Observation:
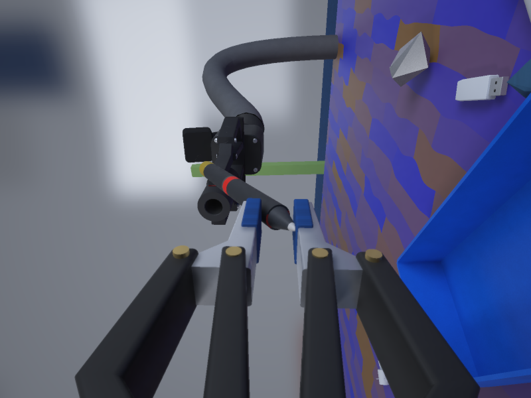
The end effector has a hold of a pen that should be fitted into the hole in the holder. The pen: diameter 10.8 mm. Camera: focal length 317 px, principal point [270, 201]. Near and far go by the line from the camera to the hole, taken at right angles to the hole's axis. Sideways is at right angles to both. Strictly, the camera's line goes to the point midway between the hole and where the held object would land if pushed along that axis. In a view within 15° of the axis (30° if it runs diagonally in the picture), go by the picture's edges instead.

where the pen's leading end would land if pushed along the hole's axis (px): [208, 165]
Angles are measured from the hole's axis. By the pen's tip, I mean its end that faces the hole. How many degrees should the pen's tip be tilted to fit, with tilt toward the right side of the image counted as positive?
20°
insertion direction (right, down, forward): [0.03, -0.43, 0.90]
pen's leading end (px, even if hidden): [206, 168]
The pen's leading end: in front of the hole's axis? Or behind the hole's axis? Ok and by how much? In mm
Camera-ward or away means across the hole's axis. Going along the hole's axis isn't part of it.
29 mm in front
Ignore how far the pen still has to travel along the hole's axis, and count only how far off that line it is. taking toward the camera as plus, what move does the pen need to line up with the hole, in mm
-29 mm
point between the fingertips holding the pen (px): [277, 216]
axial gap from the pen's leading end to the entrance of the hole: 7 mm
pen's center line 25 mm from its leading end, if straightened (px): [198, 182]
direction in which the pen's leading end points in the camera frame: [-0.44, -0.27, 0.86]
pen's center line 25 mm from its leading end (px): [217, 175]
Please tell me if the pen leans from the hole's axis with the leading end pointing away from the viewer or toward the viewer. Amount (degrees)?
21° away
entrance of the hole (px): [213, 207]
